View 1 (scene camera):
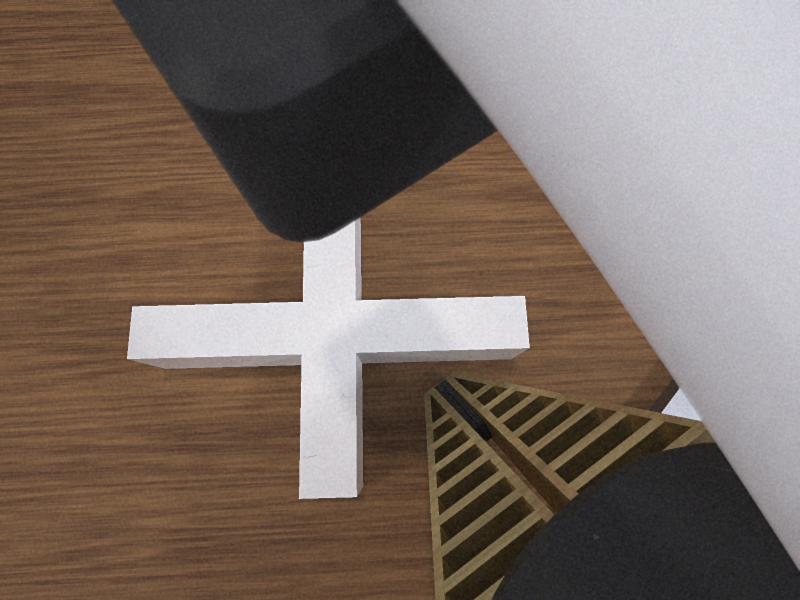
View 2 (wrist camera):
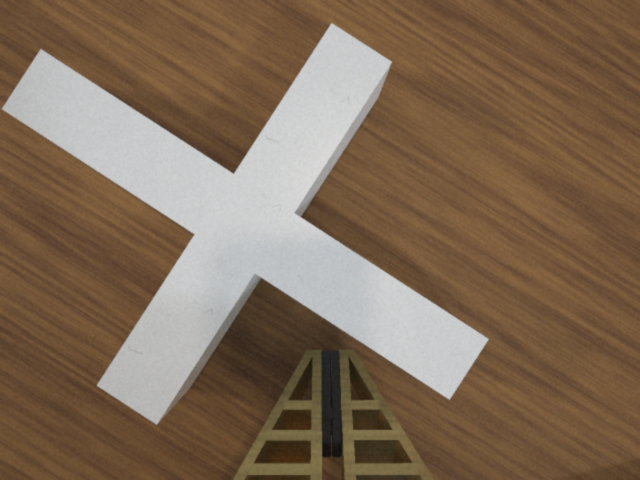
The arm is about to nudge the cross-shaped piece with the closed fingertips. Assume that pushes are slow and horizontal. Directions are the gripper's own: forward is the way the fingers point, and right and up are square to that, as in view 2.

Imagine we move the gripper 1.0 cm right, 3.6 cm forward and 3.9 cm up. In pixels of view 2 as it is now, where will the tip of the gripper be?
(363, 175)

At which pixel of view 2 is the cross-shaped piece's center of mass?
(252, 225)

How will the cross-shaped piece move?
It slides, and turns counterclockwise by about 35° (seen from above).
